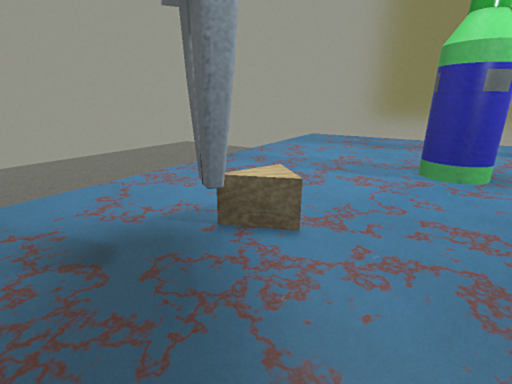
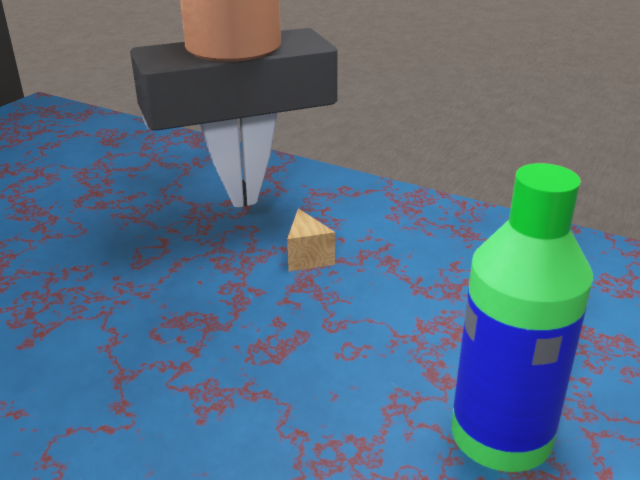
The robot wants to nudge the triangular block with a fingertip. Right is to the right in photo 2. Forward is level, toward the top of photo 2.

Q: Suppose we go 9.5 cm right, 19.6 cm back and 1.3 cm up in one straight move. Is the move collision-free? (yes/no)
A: no
